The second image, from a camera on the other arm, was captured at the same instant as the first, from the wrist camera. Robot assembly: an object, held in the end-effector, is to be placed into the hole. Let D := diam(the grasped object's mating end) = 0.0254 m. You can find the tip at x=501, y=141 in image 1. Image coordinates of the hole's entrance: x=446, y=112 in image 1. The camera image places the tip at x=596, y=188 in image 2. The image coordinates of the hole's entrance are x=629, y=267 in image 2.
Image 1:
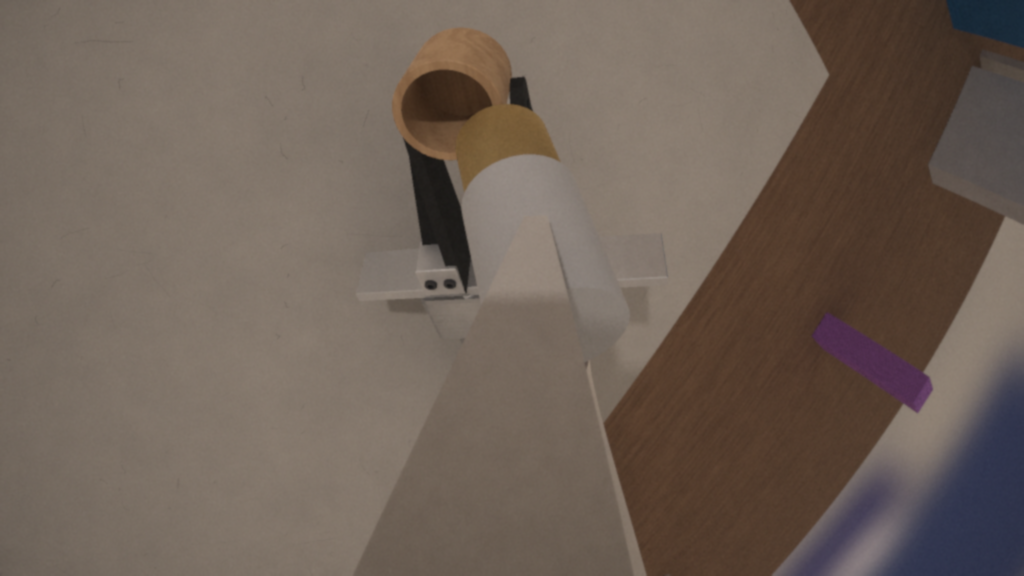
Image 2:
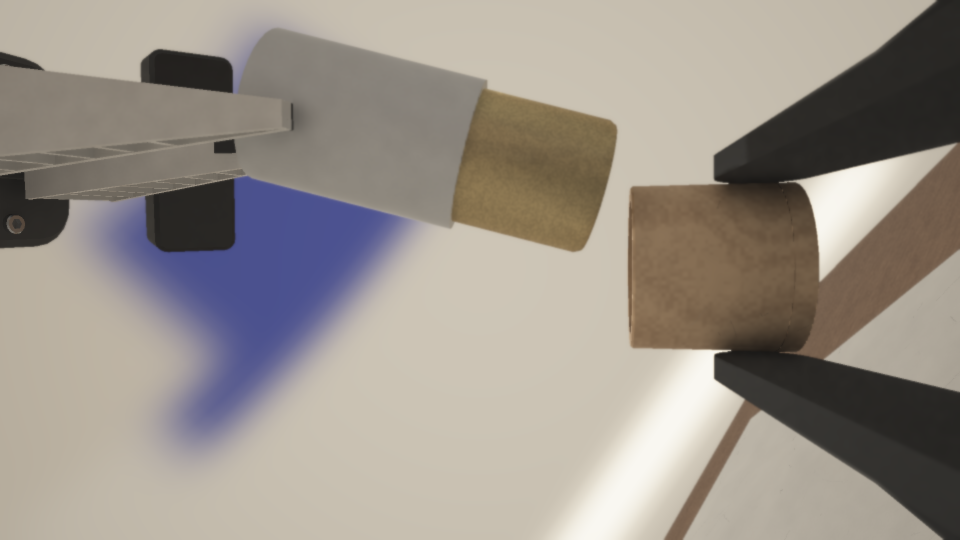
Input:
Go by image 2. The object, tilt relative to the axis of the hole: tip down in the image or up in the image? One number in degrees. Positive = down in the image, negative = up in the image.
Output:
15

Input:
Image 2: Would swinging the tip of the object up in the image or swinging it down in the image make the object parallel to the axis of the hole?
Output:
Up

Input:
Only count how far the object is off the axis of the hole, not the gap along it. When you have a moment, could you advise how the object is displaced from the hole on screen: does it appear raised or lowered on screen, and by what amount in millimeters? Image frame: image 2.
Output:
Raised, 15.2 mm

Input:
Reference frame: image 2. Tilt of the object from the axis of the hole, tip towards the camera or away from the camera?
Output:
Away

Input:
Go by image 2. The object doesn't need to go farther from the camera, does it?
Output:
Yes, it does.
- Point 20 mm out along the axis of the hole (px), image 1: x=433, y=147
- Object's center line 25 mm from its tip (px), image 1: x=520, y=201
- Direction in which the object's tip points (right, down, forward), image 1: [-0.20, -0.76, 0.61]
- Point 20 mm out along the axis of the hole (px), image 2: x=529, y=267
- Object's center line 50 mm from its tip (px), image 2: x=341, y=123
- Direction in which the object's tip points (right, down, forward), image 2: [0.97, 0.25, -0.02]
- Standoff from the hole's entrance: 6.3 mm
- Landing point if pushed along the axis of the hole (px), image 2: x=631, y=187
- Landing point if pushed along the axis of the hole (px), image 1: x=503, y=130

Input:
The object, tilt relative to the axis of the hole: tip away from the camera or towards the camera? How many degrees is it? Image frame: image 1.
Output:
Towards, 3°

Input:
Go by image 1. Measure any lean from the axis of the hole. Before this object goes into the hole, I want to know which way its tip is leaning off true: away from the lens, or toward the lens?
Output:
Toward the lens
